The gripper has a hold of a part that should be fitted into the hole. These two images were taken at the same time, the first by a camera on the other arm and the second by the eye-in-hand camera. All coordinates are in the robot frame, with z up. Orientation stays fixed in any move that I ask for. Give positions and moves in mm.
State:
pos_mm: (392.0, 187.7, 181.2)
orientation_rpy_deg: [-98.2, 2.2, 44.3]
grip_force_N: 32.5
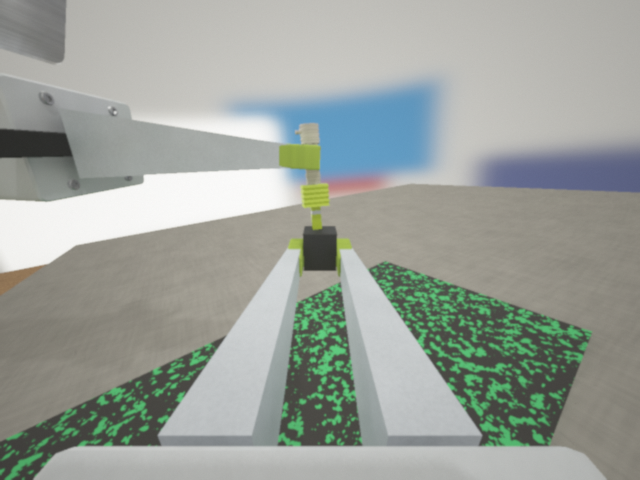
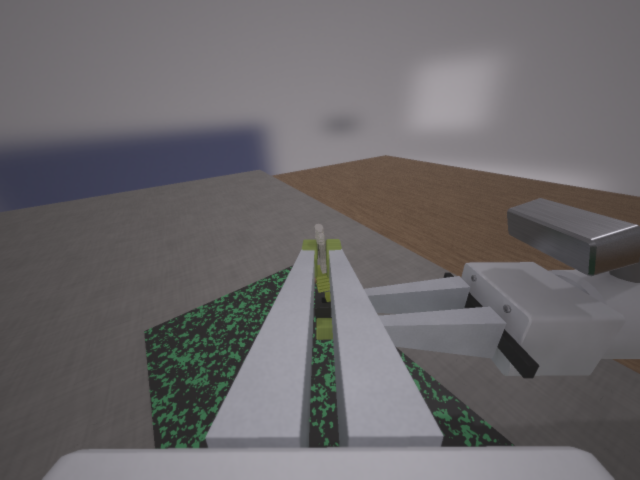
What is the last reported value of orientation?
[-98.2, 2.2, 44.3]
